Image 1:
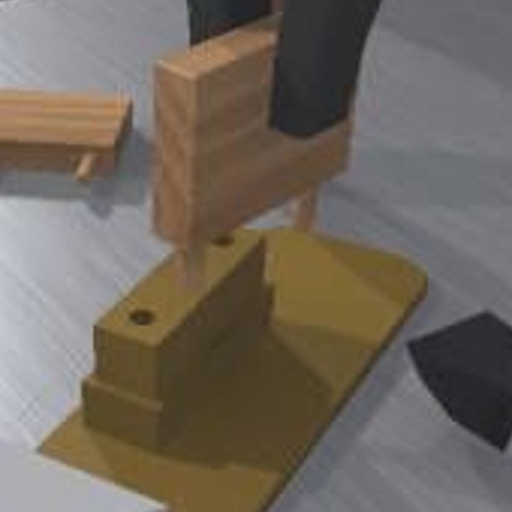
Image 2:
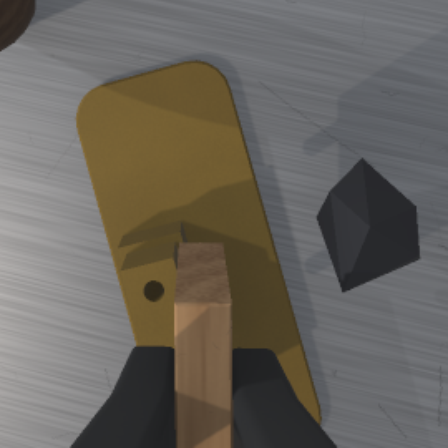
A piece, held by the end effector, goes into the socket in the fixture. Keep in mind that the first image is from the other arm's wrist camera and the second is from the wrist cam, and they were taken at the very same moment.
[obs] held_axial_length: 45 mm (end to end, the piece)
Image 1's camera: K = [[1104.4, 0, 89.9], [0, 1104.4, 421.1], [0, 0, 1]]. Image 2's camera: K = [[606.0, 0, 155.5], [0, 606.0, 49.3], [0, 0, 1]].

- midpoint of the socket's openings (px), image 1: [184, 276]
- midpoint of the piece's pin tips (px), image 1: [248, 257]
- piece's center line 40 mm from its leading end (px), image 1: [264, 61]
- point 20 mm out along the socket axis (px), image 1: [187, 186]
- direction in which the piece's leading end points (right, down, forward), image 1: [0.03, 0.76, 0.65]
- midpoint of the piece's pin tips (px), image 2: [201, 319]
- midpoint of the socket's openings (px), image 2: [171, 355]
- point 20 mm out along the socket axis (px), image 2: [167, 401]
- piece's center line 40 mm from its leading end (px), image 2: [203, 418]
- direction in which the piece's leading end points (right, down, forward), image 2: [0.06, 0.01, 1.00]
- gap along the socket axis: 3.3 mm
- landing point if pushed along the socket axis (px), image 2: [201, 313]
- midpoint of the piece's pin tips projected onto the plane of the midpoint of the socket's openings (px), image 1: [247, 271]
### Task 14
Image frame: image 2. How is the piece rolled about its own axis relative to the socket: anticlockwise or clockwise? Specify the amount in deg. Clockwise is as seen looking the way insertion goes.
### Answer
clockwise, 15°
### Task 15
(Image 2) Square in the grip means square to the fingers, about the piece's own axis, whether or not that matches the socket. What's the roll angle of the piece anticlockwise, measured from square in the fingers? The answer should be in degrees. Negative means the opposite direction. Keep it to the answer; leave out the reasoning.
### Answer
0
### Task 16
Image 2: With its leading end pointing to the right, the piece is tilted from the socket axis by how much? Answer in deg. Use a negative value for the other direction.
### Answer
0
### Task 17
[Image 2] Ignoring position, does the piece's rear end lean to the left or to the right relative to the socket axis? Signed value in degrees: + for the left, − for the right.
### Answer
0
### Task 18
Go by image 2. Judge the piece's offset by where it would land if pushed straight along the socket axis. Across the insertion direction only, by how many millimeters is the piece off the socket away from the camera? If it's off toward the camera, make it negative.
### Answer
-10.9 mm
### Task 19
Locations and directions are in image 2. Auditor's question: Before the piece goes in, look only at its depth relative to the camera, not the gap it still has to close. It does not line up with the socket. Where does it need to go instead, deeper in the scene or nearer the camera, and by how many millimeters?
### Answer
Deeper in the scene, 10.9 mm
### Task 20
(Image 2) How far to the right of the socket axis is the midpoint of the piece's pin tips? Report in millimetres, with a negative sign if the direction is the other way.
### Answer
6.9
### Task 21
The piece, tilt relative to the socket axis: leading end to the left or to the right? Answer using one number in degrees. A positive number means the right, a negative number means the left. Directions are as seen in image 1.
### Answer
0
